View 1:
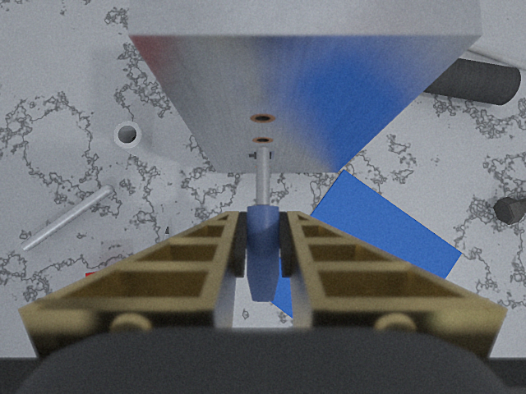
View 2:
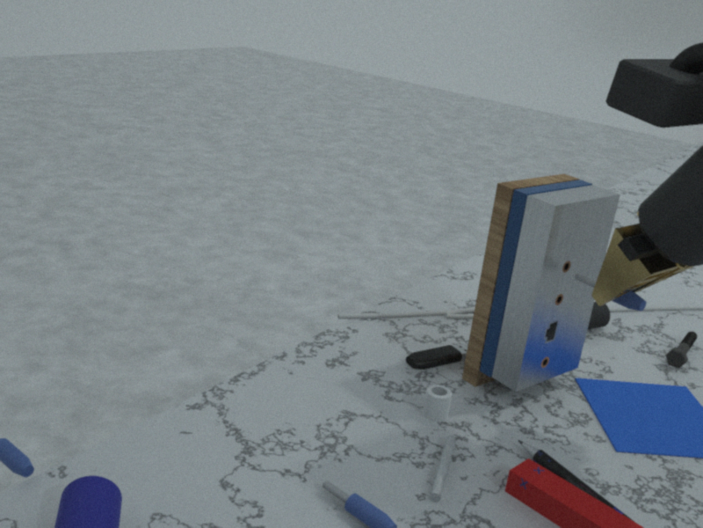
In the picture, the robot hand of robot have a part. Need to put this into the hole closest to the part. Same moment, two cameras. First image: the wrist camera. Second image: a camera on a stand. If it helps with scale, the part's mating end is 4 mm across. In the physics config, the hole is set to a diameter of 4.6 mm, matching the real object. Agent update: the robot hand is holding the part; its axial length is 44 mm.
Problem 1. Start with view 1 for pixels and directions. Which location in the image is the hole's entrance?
(262, 118)
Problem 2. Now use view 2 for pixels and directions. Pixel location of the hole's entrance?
(566, 266)
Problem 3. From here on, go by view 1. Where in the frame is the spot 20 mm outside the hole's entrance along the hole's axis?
(262, 185)
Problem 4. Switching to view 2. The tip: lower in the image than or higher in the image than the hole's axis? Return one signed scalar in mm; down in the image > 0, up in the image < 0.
3
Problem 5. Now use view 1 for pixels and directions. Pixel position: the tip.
(262, 147)
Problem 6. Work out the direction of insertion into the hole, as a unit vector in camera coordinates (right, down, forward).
[0.00, -0.99, 0.13]
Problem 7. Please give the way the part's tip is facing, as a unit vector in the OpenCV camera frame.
[0.00, -0.99, 0.13]
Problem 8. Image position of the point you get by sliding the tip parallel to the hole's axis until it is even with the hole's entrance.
(262, 121)
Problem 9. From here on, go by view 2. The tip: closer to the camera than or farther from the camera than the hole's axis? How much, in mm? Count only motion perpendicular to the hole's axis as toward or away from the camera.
Farther, 1 mm
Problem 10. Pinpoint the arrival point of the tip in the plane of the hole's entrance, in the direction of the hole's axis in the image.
(565, 271)
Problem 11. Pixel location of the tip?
(576, 276)
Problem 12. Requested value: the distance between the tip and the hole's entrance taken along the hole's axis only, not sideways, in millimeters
8 mm
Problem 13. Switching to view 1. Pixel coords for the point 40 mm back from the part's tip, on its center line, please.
(262, 284)
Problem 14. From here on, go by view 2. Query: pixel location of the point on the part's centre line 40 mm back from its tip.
(636, 302)
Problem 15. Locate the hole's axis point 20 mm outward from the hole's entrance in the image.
(594, 279)
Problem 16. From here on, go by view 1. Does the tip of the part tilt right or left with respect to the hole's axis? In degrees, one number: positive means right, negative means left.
0.0
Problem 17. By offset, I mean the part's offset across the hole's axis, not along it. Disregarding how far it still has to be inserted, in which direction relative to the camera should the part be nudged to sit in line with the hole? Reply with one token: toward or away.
toward
